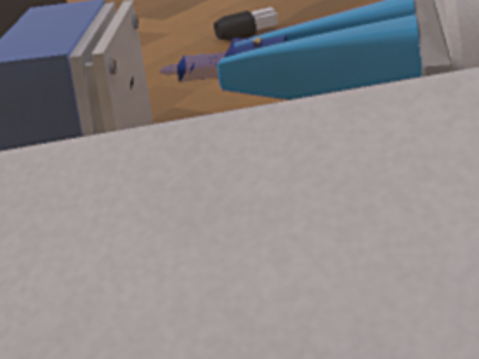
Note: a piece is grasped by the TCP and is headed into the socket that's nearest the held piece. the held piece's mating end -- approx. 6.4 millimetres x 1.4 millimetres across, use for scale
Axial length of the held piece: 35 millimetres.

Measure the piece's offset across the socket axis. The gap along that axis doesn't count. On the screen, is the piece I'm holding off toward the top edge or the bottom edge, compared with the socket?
top
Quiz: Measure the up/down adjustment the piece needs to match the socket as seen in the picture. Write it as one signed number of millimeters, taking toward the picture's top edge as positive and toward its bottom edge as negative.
-2.5 mm
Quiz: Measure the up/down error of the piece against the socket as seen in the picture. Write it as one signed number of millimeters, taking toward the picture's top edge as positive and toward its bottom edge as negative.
+2.5 mm
